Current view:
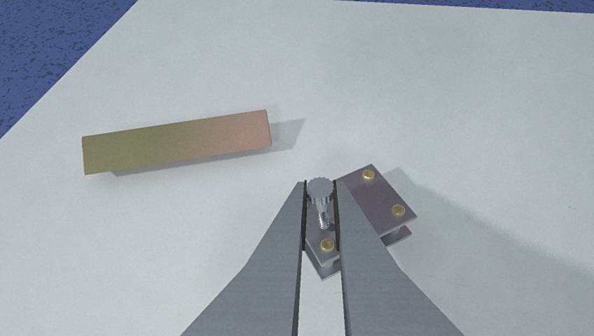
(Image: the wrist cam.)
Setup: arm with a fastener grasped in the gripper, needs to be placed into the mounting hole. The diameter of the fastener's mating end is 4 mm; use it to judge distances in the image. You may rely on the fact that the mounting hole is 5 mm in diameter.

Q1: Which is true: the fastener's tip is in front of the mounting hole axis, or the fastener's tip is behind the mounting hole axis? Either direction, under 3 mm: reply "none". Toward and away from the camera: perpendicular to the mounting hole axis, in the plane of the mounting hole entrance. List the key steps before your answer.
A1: Leading end at x=324, y=225, mounting hole at x=331, y=225
Gap along the axis ≈ 2.4 mm
Pushed straight in, it lands at x=324, y=228
Its miss has a component of 2.6 px toward the viewer
Scale that way ≈ 2.23 px/mm
Offset = 2.6 / 2.23 = 1.2 mm
Answer: none

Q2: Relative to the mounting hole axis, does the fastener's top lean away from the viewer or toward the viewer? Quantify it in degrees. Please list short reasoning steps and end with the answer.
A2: If it were straight, the fastener would be seen about 32° from end-on
It's seen about 34° from end-on
Its top leans 34 - 32 = 2° away from the viewer, so its leading end points toward the viewer
Answer: 2 deg away

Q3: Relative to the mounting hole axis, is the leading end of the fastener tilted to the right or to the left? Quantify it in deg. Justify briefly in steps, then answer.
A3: Leading end at x=324, y=225
20 mm back along its center line: x=320, y=191
If it were straight, that would be at x=324, y=193
The difference has a component of 4.3 px to the left
At about 2.94 px/mm, that's 4.3 / 2.94 = 1.5 mm
Its top leans asin(1.5 / 20) = 4° that way, so its leading end points to the right
Answer: 4 deg right

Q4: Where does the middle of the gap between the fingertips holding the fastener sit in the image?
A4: x=320, y=191

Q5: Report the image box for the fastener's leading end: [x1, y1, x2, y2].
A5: [319, 220, 329, 229]

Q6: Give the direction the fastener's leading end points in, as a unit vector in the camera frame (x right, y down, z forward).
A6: [0.12, 0.68, 0.73]

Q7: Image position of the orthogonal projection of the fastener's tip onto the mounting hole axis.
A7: x=331, y=222
